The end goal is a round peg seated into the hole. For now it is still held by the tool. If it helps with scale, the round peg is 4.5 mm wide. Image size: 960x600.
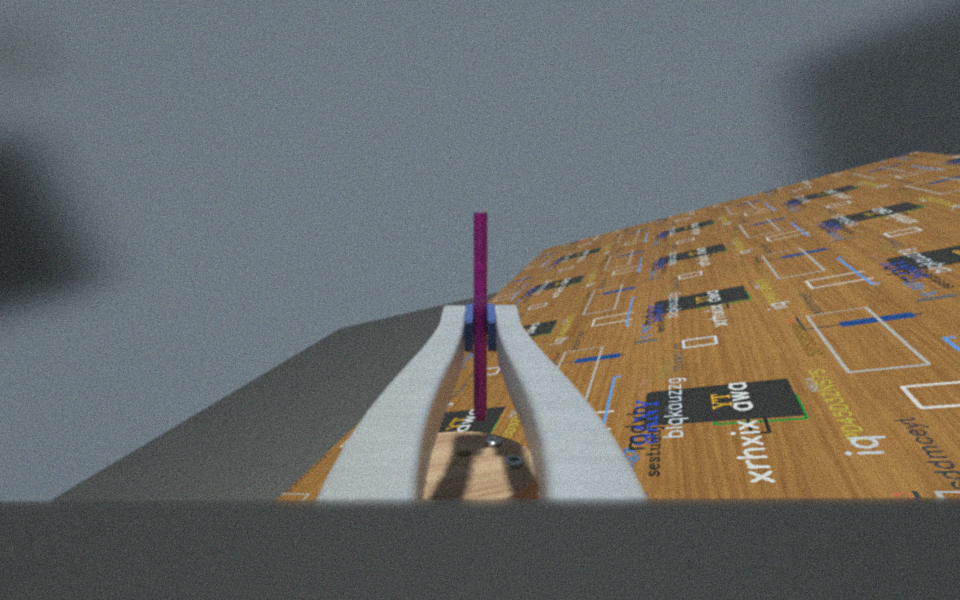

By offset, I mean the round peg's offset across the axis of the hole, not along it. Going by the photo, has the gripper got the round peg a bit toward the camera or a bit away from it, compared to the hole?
A bit away from the camera, 1.7 mm.
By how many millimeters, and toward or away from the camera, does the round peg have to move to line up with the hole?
1.7 mm toward the camera.
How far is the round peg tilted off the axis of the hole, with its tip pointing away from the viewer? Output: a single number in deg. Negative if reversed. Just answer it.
1
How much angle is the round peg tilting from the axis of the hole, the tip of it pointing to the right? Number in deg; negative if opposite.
-1
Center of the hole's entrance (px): (464, 453)
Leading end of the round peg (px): (480, 420)
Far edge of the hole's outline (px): (464, 449)
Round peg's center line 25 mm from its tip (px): (480, 346)
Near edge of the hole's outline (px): (464, 456)
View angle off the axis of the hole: 66°
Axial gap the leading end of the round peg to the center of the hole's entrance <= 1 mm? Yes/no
No
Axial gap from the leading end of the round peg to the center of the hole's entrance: 1.05 cm
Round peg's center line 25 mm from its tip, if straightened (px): (479, 345)
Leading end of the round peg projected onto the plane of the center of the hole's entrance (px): (480, 450)
